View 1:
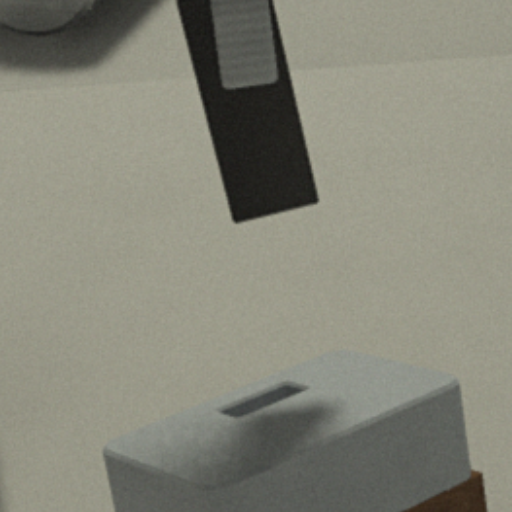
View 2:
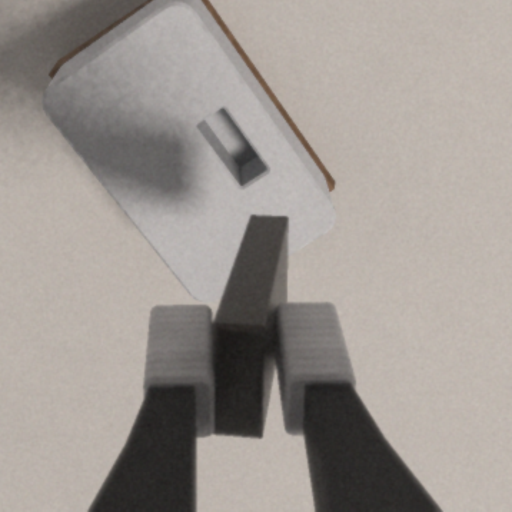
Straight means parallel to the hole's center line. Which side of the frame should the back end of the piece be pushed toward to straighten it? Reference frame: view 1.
Right

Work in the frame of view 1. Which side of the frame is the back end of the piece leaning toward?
Left

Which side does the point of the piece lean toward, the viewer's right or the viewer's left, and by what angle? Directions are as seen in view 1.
The viewer's right, 4°

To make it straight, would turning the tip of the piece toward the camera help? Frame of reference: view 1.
Yes

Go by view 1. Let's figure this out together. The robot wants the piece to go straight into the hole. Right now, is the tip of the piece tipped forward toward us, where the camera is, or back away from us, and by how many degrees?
Back away from us, 9 degrees.

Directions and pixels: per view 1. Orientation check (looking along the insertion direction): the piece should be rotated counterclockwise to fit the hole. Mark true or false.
True

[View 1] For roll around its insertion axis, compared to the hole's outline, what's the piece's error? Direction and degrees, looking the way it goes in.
Clockwise 34°

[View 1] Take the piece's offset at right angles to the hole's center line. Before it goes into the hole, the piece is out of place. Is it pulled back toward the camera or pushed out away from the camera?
Pushed out

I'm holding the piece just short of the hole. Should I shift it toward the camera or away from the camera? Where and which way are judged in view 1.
I should shift it toward the camera.

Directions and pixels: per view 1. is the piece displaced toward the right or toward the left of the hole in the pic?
toward the right

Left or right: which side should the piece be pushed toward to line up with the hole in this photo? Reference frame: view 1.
left

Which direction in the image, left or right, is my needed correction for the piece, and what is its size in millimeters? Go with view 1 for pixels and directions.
Left, 7.2 mm
